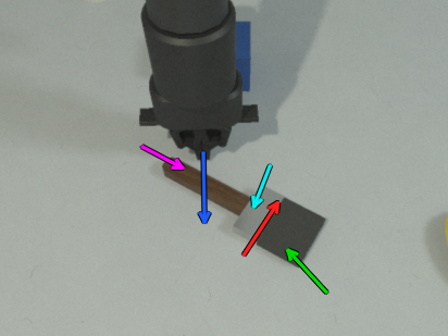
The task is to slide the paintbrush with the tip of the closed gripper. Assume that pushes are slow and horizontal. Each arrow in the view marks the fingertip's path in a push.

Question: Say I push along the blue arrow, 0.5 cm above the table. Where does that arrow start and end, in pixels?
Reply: From (203, 152) to (204, 221)

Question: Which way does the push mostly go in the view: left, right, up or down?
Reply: down

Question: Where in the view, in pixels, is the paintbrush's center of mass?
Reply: (251, 210)

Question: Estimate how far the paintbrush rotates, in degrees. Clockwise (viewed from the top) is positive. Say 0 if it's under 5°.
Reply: -38
